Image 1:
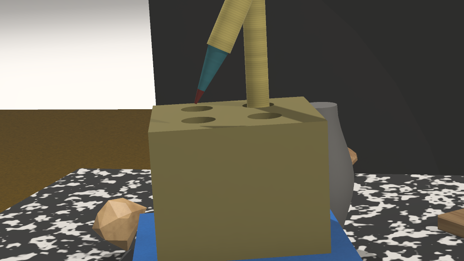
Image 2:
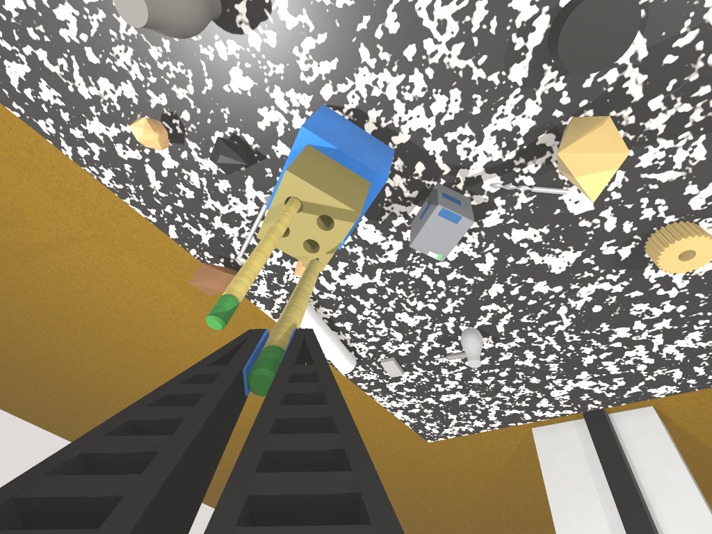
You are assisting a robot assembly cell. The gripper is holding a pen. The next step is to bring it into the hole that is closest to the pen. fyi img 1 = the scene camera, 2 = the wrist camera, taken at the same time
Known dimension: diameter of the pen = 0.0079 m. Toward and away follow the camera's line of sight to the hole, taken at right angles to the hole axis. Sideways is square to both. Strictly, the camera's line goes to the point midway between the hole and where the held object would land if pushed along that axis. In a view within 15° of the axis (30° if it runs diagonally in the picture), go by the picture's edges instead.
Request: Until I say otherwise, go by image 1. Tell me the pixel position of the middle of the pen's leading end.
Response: (195, 103)
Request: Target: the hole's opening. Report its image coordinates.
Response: (198, 120)
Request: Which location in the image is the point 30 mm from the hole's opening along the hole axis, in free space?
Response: (192, 26)
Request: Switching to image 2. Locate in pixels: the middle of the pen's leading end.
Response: (317, 258)
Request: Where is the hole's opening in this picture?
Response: (311, 246)
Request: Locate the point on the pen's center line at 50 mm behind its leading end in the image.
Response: (307, 281)
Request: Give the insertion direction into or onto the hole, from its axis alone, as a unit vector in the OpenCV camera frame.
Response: [0.17, -0.62, 0.77]
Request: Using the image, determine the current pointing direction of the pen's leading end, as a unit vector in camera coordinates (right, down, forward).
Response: [-0.01, -0.25, 0.97]
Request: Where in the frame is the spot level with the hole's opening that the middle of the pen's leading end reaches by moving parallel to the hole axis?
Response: (320, 252)
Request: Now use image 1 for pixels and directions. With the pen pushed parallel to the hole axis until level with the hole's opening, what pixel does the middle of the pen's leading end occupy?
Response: (196, 124)
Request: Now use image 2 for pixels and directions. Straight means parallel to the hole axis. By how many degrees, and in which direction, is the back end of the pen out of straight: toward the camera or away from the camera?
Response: 26°, toward the camera
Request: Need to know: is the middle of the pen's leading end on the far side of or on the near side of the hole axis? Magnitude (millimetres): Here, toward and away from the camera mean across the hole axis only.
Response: far side, 1.4 mm
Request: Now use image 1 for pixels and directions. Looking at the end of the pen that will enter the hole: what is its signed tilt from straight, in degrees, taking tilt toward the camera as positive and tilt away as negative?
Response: 4°
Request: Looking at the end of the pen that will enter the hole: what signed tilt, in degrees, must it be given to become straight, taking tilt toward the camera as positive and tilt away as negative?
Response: -4°
